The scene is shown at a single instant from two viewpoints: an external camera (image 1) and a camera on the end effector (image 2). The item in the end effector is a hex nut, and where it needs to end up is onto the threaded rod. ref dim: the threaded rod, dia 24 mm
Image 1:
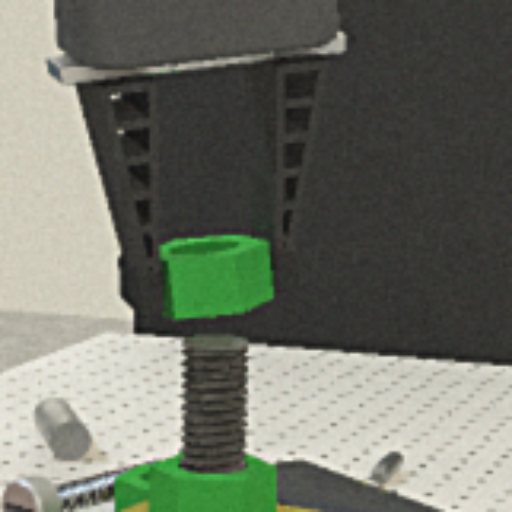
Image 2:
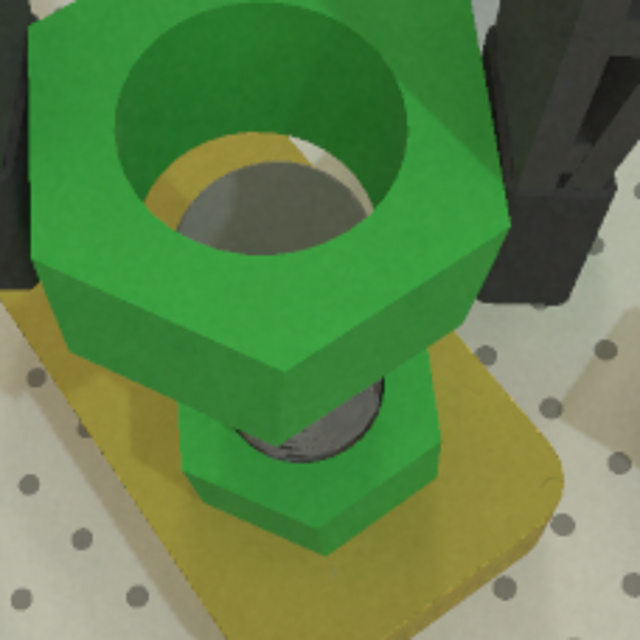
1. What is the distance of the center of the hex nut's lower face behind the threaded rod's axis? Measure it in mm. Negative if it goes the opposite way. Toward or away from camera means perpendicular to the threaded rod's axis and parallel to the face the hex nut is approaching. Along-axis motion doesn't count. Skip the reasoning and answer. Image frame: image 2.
-4.9
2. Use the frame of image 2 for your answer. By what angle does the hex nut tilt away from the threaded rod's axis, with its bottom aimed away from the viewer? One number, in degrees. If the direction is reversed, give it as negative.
+2
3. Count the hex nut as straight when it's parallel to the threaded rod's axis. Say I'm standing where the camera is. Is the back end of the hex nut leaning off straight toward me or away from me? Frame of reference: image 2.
Toward
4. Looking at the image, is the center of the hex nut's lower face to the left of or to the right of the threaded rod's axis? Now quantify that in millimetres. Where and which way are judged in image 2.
left, 1.1 mm
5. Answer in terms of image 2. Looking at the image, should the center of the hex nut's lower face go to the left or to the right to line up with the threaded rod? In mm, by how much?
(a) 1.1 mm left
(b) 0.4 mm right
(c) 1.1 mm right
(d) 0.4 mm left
c
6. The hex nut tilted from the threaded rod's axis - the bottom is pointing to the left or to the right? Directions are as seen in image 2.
left
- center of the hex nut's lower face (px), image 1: (210, 304)
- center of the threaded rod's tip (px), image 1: (215, 340)
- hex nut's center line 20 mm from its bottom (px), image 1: (204, 248)
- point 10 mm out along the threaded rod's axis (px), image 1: (216, 312)
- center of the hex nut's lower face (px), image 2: (257, 237)
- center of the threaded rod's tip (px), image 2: (270, 247)
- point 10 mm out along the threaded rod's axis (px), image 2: (260, 202)
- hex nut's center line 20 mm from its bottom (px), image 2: (261, 125)
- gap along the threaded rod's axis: 11.9 mm
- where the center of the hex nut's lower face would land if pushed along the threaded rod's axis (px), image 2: (270, 288)
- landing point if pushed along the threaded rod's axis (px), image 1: (209, 338)
